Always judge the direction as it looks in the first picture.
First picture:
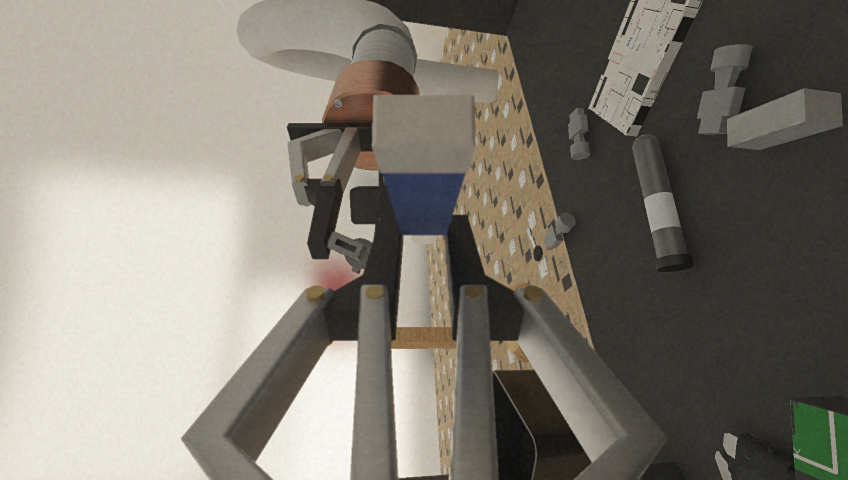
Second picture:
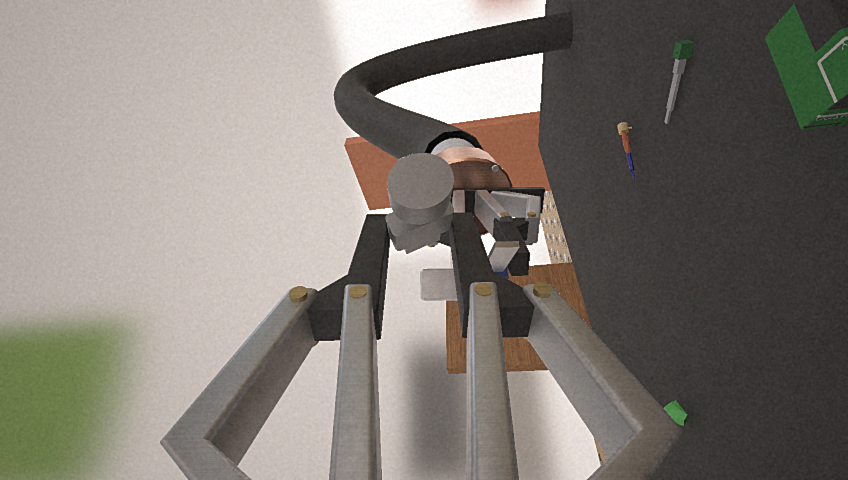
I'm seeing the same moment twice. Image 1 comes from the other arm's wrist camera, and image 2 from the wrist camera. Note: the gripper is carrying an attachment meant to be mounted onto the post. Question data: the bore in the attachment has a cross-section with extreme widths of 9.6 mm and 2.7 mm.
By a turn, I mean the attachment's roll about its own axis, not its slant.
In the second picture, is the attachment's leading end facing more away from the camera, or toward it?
Away
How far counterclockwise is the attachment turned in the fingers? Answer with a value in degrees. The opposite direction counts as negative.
-24
